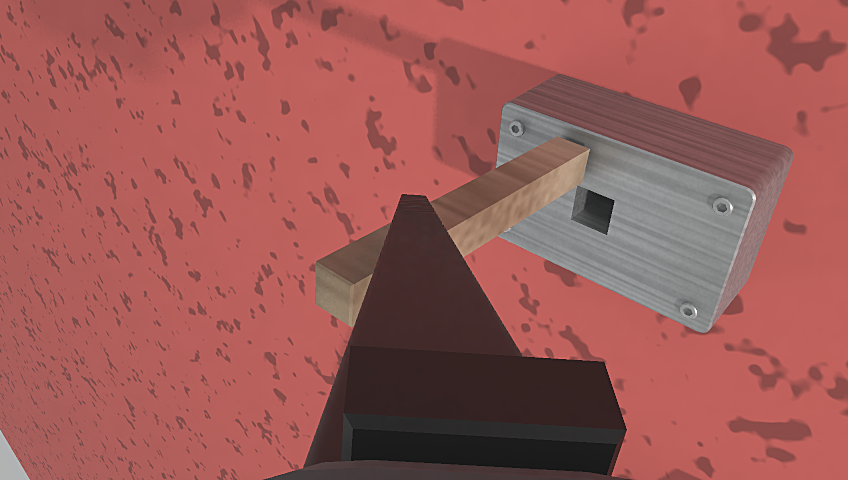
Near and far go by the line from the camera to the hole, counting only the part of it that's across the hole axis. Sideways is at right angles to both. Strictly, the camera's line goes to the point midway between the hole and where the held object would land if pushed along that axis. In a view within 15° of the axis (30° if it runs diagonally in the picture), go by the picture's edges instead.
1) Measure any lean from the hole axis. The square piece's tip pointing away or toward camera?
away
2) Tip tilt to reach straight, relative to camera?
4° toward the camera.
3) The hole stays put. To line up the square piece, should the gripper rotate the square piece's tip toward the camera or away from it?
Rotate the tip 4° toward the camera.
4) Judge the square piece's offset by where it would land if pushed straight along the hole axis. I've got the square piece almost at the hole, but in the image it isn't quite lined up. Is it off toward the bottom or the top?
top
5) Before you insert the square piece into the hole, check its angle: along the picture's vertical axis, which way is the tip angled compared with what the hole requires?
Down
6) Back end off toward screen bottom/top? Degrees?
Toward screen top, 3°
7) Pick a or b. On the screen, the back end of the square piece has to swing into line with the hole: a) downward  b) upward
a
